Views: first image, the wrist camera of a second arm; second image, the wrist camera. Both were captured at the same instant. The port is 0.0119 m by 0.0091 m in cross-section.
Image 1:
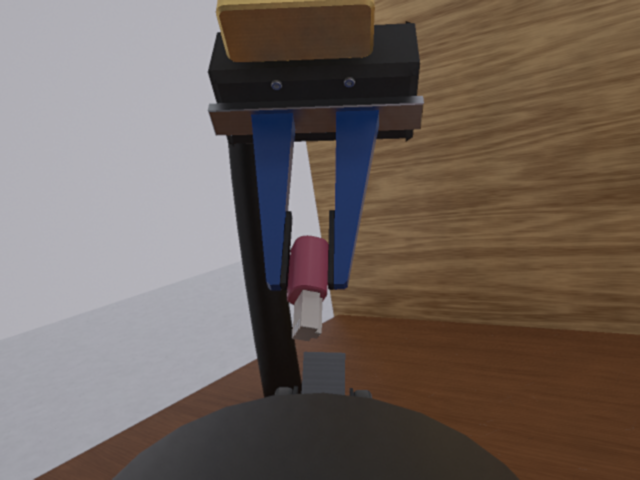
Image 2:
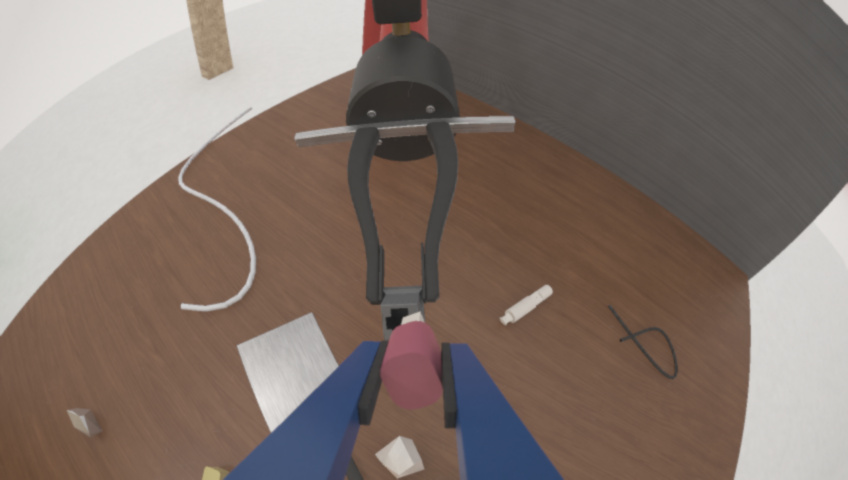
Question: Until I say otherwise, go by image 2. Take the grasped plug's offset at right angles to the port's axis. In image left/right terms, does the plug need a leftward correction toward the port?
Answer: Yes
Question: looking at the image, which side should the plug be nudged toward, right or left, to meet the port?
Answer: left
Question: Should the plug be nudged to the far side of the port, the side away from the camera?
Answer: Yes
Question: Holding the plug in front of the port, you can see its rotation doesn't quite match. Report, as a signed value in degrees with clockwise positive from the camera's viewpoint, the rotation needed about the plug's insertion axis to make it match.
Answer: +18 degrees
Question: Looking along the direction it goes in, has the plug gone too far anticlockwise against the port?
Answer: Yes
